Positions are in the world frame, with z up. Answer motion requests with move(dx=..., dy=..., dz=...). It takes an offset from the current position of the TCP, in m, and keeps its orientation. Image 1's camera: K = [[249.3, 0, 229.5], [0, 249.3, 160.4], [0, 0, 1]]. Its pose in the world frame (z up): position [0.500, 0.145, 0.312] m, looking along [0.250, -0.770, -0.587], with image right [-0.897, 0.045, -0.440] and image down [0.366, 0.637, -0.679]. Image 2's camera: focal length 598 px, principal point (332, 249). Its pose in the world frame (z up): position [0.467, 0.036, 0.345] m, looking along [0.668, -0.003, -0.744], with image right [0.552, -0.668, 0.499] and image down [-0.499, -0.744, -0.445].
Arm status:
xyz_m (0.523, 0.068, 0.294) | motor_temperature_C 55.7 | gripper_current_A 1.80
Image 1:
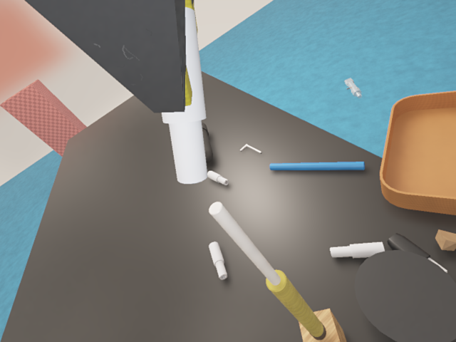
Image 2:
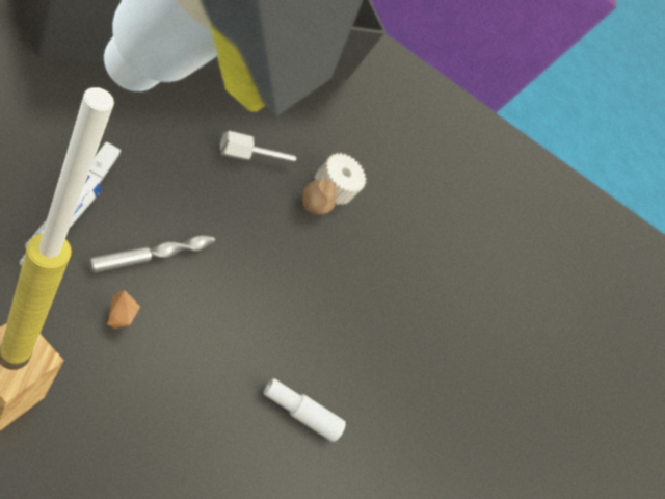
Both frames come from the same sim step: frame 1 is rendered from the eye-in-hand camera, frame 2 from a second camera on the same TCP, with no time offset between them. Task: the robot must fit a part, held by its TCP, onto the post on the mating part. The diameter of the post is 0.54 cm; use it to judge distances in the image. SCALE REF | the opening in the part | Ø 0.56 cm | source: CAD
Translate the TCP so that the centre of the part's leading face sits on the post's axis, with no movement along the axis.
move(dx=-0.001, dy=0.003, dz=0.000)

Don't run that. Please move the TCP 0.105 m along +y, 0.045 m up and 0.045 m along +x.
move(dx=0.045, dy=0.105, dz=0.045)
